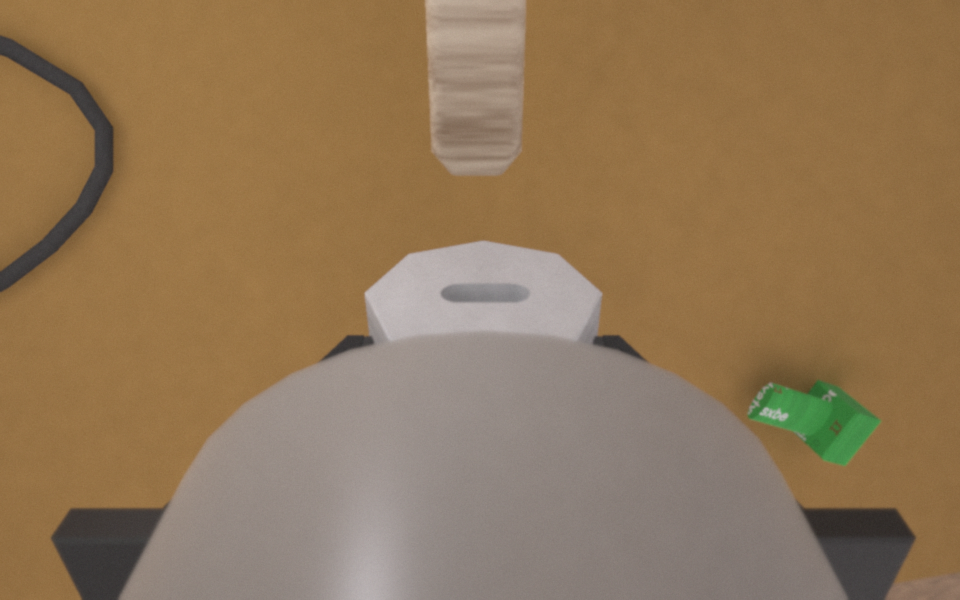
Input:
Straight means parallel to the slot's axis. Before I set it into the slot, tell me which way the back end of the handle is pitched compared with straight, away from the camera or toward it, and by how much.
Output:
Away from the camera by 2°
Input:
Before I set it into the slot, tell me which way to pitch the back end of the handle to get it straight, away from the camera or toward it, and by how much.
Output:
Toward the camera by 2°
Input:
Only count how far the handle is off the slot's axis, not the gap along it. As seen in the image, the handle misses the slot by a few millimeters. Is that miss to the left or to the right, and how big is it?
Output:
To the left, 1.6 mm
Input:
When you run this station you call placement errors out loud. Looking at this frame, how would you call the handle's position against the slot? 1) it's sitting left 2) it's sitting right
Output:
1
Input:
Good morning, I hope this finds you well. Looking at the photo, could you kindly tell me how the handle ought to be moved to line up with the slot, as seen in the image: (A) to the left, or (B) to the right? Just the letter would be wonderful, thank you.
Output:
B
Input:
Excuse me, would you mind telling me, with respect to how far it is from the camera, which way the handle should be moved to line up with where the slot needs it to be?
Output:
Farther from the camera
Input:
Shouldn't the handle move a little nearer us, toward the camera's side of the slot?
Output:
No
